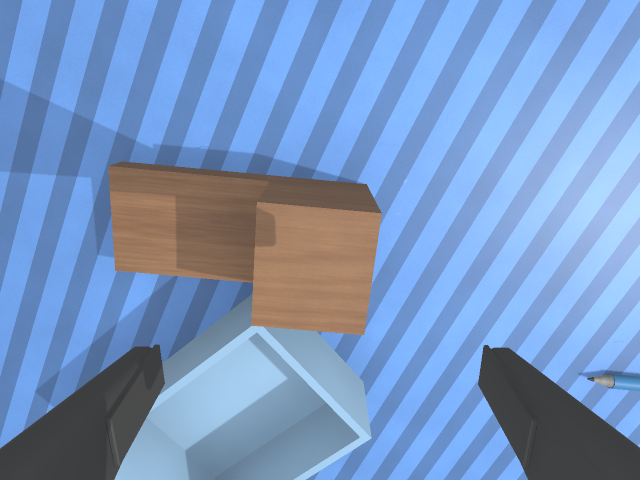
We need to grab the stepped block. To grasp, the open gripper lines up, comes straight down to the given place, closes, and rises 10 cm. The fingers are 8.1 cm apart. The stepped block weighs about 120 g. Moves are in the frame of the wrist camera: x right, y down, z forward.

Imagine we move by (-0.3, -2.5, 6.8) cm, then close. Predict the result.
It's held firmly, and lifts cleanly.

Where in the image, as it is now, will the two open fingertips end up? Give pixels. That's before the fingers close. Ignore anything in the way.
(217, 256) and (411, 257)

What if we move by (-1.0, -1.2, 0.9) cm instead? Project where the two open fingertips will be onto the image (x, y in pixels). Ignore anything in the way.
(137, 311) and (430, 311)

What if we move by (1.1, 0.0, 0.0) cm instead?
(205, 364) and (523, 365)
